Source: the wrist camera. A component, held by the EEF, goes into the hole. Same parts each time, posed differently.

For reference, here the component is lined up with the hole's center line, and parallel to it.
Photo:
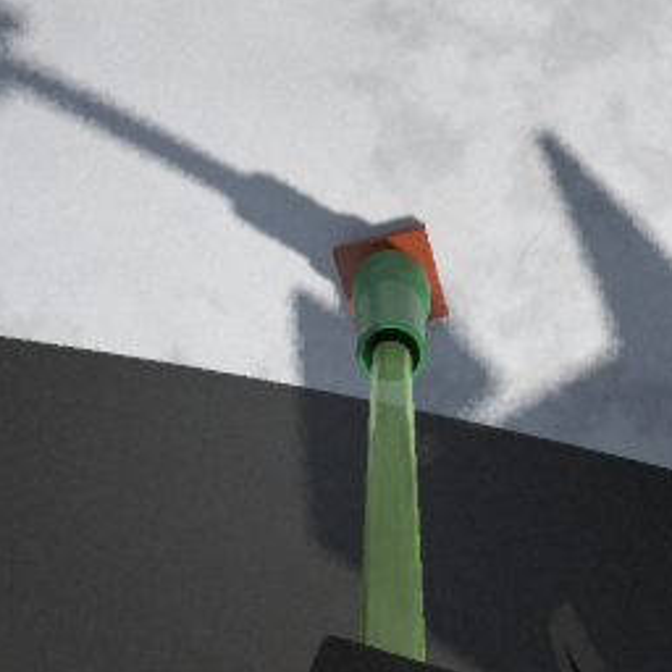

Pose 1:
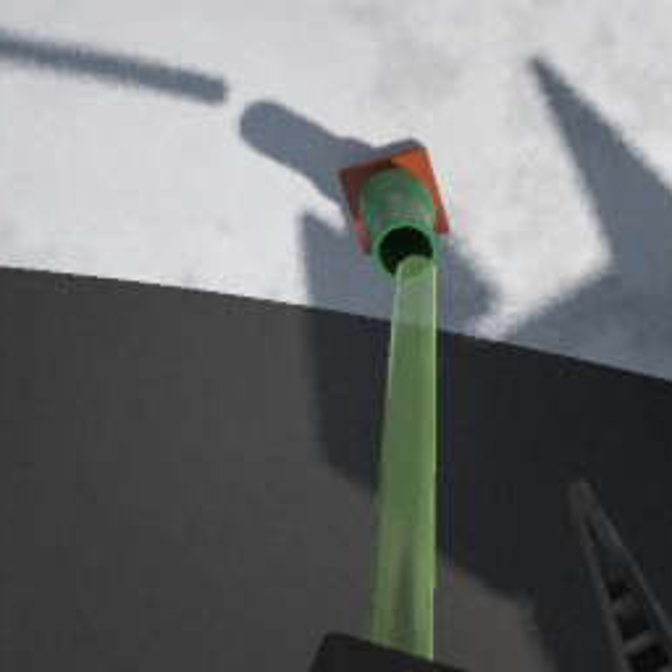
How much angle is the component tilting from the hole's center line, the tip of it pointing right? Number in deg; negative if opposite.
4
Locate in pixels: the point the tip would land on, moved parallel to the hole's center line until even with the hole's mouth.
[410, 244]

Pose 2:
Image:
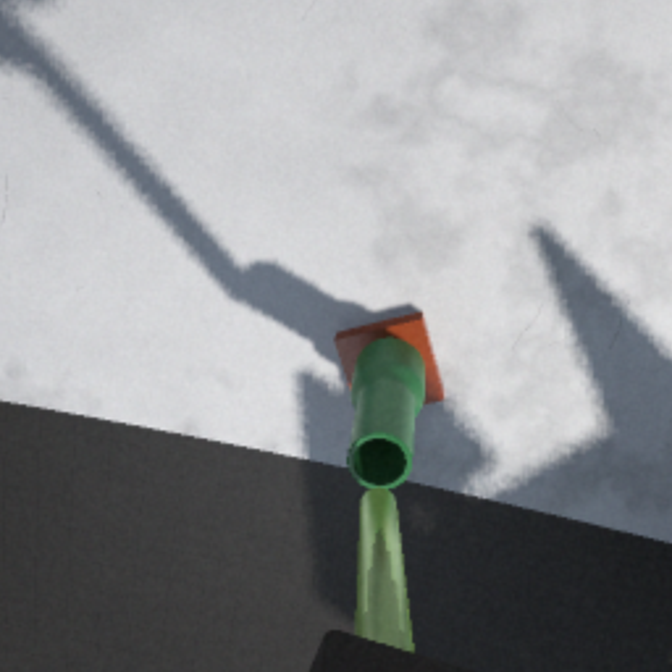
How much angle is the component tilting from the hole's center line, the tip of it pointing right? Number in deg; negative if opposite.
-2
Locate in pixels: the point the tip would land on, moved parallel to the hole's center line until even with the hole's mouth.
[380, 483]

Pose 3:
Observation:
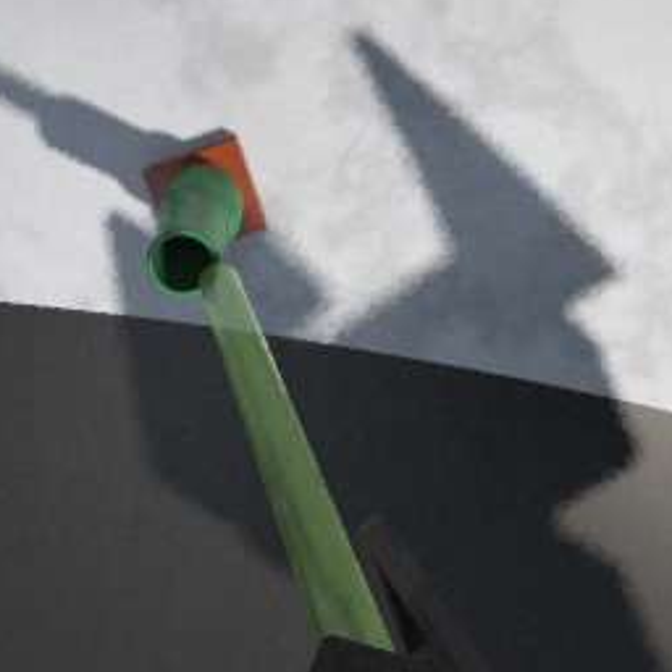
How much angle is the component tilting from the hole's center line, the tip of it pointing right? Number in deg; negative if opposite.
-13
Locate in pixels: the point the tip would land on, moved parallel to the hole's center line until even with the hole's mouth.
[220, 275]

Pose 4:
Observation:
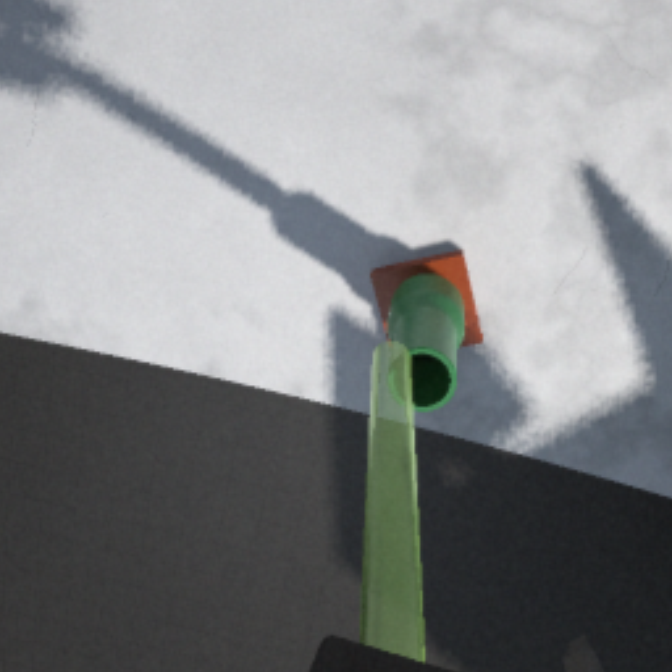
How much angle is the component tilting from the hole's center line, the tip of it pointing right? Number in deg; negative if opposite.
-3
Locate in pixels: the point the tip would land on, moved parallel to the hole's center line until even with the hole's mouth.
[391, 356]

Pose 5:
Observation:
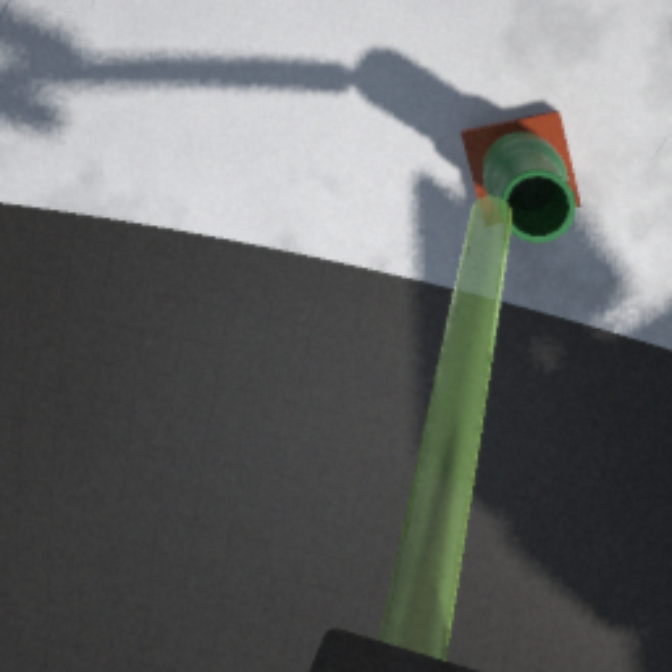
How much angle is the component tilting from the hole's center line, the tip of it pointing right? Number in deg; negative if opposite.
5
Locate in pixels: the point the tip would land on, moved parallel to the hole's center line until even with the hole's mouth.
[491, 211]

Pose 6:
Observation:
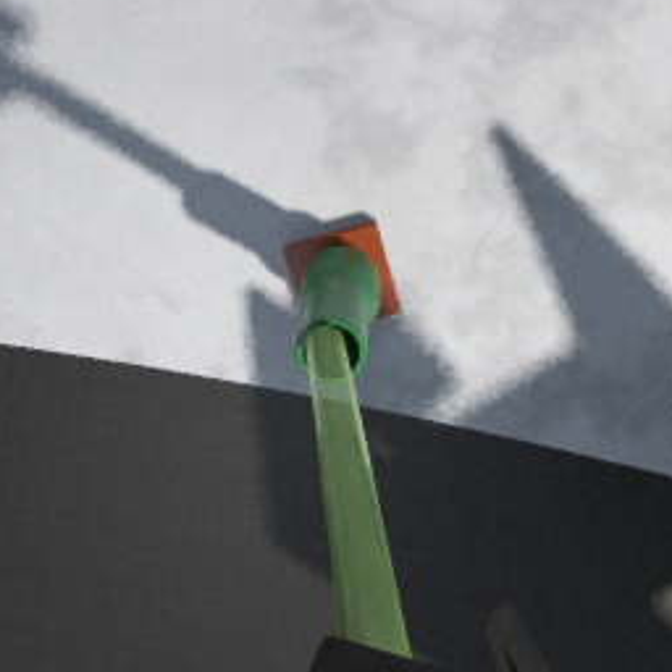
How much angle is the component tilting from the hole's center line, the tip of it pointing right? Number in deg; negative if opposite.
-7
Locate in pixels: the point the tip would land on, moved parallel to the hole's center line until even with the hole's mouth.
[325, 342]

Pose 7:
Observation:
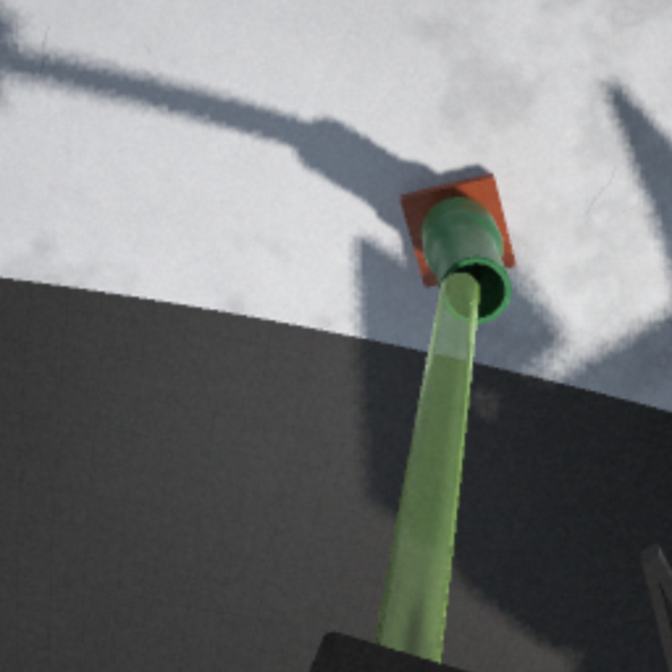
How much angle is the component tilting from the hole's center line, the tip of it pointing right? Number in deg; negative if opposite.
8
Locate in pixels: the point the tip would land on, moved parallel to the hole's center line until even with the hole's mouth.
[458, 283]
